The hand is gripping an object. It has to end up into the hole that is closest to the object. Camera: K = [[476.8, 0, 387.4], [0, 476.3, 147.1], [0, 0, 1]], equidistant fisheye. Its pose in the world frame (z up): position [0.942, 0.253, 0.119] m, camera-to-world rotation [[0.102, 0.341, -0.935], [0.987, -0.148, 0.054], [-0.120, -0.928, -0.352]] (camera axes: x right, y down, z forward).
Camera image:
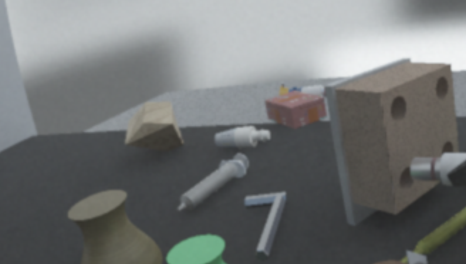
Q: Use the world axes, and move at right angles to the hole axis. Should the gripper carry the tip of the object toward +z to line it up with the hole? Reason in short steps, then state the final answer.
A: Move toward the bottom of the picture ≈ 6.8 mm, along [0.35, -0.35, -0.87]
Move away from the viewer ≈ 4.8 mm, along [-0.62, 0.61, -0.50]
z: 6.8 × -0.87 + 4.8 × -0.5 = -8.3 mm
Final answer: no
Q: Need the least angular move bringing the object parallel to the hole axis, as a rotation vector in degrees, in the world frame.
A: [-3, 3, -16]
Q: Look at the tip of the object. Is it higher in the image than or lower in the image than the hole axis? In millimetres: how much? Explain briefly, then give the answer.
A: Tip at (414, 169), hole at (407, 179)
Gap along the axis ≈ 7.5 mm
Pushed straight in, it lands at (404, 167)
Its miss has a component of 10.8 px toward the top of the picture
Scale that way ≈ 1.61 px/mm
Offset = 10.8 / 1.61 = 6.7 mm
Final answer: 6.7 mm higher
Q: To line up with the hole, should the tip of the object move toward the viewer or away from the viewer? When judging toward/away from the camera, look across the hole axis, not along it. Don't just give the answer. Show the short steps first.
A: Tip at (414, 169), hole at (407, 179)
Gap along the axis ≈ 7.5 mm
Pushed straight in, it lands at (404, 167)
Its miss has a component of 4.5 px toward the viewer
Scale that way ≈ 0.93 px/mm
Offset = 4.5 / 0.93 = 4.8 mm
Final answer: away
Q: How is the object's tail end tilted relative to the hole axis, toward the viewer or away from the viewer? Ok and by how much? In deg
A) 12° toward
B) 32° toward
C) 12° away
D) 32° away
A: C
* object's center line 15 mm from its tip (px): (438, 169)
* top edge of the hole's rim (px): (409, 167)
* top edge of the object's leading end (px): (414, 158)
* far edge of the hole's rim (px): (413, 180)
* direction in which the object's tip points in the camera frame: [-0.91, 0.02, 0.42]
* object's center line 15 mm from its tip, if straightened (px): (435, 173)
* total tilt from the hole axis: 16°
